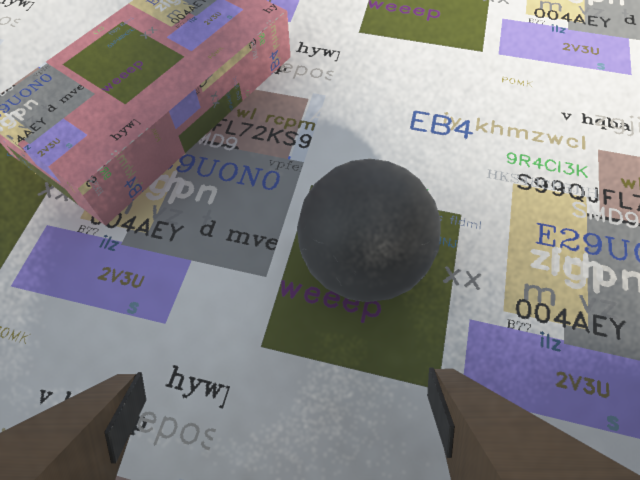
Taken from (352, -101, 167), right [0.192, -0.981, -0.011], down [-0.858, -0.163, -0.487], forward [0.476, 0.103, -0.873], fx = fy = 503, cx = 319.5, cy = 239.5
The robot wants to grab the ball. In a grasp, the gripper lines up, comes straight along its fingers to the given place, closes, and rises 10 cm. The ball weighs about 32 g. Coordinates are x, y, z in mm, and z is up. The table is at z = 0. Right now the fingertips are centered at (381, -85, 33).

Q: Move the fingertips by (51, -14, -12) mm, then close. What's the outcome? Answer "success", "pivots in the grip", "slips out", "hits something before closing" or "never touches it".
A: success

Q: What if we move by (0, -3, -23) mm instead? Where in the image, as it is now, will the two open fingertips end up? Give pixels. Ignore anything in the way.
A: (176, 405) and (423, 401)

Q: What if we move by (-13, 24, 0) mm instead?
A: (38, 416) and (329, 412)

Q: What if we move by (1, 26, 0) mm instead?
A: (54, 363) and (330, 359)

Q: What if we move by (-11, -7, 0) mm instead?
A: (154, 432) and (450, 428)

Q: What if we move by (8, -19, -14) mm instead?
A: (229, 380) and (486, 376)

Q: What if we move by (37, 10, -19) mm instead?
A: (175, 282) and (399, 278)
